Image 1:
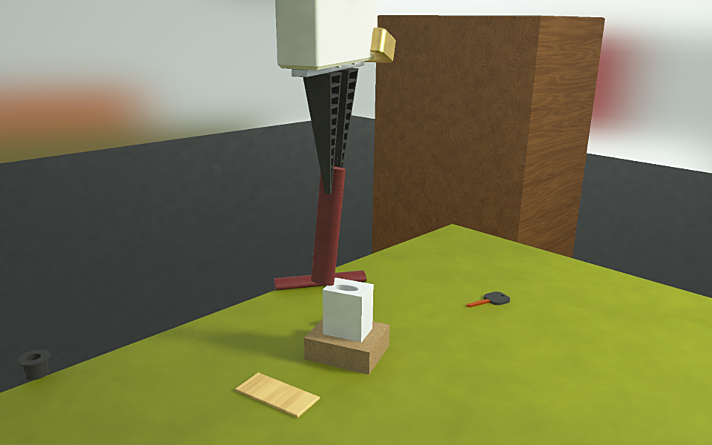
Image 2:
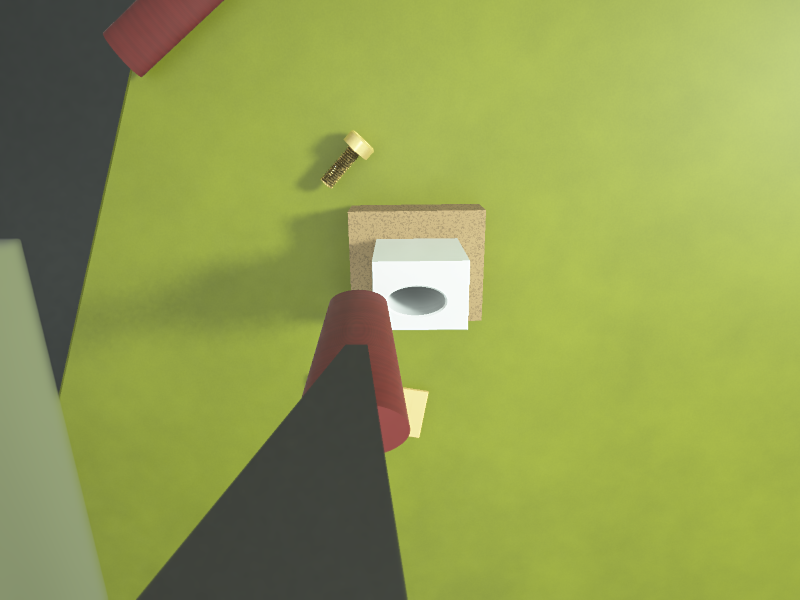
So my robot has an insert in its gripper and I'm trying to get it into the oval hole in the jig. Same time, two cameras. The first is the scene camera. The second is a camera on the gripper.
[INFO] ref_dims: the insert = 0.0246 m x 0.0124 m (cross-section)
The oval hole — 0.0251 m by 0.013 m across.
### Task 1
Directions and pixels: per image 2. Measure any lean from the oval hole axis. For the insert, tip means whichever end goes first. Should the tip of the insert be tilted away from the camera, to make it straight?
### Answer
No
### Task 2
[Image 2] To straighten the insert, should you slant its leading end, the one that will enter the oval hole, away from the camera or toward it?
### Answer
toward
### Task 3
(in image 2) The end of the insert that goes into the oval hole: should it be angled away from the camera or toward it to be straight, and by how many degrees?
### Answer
Toward the camera, 5°
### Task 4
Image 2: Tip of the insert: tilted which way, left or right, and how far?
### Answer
3° to the left
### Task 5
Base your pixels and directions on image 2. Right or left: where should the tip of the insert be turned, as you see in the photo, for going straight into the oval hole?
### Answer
right
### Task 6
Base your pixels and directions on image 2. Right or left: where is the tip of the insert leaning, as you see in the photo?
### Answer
left
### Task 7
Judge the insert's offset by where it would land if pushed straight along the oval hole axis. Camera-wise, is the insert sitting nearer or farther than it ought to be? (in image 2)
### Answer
farther
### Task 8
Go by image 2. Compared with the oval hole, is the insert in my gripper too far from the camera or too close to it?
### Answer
It's too far from the camera.
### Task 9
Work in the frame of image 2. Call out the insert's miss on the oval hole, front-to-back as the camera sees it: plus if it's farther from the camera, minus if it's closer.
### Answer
+2.4 mm
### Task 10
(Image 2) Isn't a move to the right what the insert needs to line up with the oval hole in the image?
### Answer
Yes
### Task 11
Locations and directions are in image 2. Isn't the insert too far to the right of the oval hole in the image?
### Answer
No
